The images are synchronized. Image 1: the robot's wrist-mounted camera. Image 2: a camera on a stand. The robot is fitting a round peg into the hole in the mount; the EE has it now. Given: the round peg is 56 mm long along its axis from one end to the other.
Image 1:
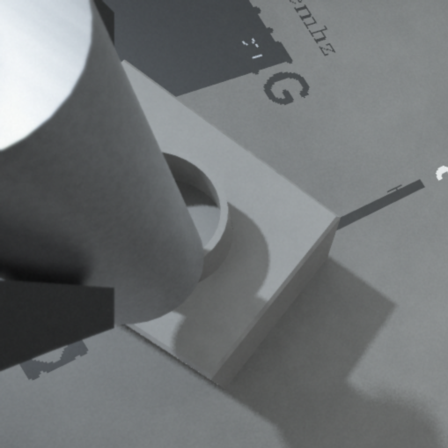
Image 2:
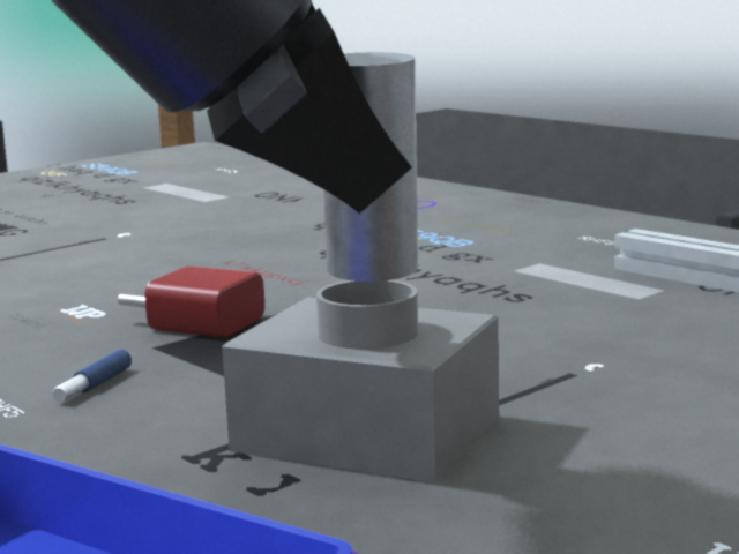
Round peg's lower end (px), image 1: (128, 256)
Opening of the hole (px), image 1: (153, 207)
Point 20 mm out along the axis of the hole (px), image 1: (123, 154)
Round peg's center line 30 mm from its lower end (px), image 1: (50, 180)
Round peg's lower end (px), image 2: (372, 267)
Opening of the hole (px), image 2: (366, 292)
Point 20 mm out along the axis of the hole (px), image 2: (364, 222)
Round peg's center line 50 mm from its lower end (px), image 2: (367, 81)
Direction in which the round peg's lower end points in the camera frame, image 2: [0.03, 0.95, 0.30]
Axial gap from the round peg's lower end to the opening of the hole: 10.8 mm
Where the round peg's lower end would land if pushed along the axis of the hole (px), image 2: (373, 306)
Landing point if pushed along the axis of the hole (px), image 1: (144, 274)

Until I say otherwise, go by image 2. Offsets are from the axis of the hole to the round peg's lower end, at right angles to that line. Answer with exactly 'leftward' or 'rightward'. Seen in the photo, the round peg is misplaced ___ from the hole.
rightward

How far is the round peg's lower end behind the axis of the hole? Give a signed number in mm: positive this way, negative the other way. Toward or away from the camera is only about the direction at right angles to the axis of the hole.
-14.4

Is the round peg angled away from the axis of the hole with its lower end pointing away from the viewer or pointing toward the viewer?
Away
